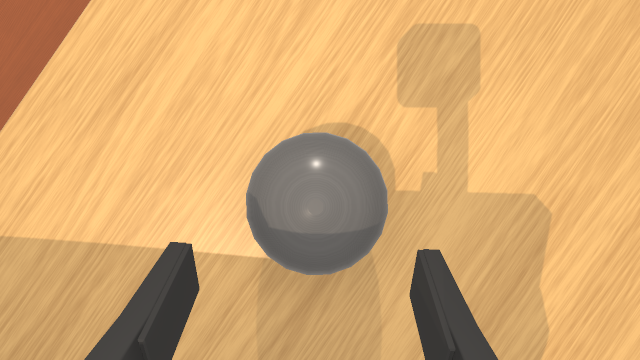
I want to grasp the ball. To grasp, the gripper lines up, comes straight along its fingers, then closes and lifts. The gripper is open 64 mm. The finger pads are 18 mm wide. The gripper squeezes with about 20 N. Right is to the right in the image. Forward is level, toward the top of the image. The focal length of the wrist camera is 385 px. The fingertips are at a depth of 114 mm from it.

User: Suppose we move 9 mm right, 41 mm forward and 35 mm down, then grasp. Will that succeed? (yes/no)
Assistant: no
